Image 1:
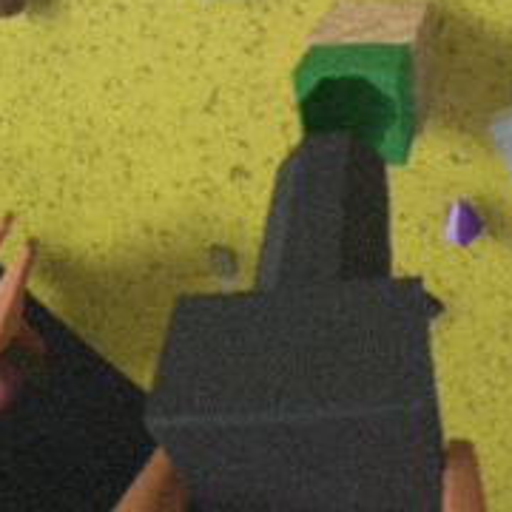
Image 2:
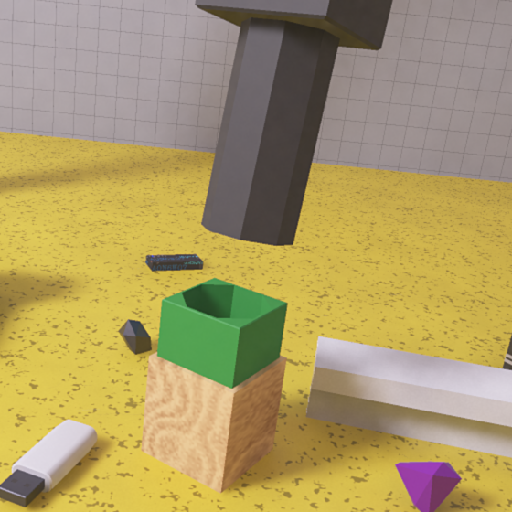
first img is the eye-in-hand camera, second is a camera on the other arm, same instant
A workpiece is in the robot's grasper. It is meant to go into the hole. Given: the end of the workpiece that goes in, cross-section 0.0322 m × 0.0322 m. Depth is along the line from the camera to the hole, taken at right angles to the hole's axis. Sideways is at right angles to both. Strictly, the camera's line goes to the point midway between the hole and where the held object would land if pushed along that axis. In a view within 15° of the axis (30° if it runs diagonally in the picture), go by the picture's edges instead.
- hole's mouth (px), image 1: (349, 121)
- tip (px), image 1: (334, 181)
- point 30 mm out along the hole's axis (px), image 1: (326, 171)
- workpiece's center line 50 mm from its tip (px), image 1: (324, 295)
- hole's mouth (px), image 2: (226, 300)
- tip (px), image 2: (246, 234)
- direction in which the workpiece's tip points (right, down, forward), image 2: [-0.19, 0.96, 0.19]
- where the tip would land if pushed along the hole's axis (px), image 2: (237, 303)
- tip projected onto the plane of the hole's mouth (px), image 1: (353, 134)
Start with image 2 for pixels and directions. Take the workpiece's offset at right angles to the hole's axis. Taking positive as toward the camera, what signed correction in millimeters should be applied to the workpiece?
-1.6 mm
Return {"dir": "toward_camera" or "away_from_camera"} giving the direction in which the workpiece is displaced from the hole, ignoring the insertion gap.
{"dir": "toward_camera"}
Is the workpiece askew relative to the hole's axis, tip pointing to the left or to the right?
left
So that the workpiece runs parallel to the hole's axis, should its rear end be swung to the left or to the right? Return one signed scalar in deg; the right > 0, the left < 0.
-5
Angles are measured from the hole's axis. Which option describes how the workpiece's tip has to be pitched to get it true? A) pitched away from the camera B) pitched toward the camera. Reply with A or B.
A
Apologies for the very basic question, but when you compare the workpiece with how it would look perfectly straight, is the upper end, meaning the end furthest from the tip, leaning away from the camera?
Yes
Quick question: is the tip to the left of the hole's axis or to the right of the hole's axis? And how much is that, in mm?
right, 4.6 mm
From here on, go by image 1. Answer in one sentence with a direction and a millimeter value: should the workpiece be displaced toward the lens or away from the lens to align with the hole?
It should be displaced 3.8 mm toward the lens.
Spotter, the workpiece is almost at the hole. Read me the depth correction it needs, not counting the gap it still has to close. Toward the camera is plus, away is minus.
+3.8 mm
